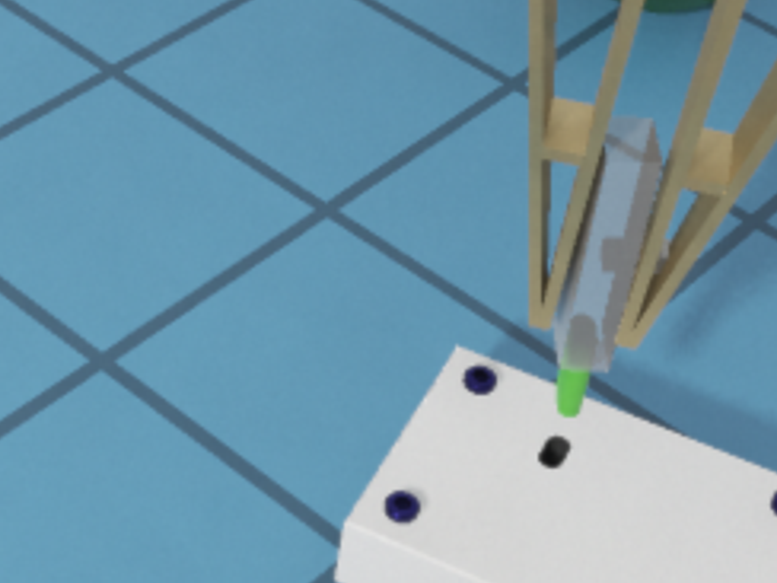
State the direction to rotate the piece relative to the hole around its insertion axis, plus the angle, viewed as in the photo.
clockwise, 26°
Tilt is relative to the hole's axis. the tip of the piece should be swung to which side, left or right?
left
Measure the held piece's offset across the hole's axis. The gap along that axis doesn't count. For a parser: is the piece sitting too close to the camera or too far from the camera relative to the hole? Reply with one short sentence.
It is too close to the camera.
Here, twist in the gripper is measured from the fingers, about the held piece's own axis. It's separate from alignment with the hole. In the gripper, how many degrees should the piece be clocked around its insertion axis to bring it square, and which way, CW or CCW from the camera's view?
13° CW
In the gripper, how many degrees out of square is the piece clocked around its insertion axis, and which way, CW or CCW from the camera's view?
13° CCW
